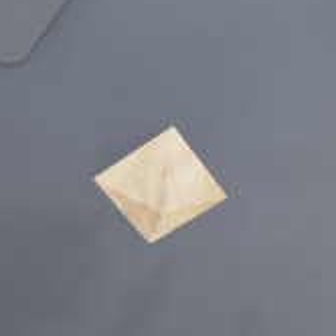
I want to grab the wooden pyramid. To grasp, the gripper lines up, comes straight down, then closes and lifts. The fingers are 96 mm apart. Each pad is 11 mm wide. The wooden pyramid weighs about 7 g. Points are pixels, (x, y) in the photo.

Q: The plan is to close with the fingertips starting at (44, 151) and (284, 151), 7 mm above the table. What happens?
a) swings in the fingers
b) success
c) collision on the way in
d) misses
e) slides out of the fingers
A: e
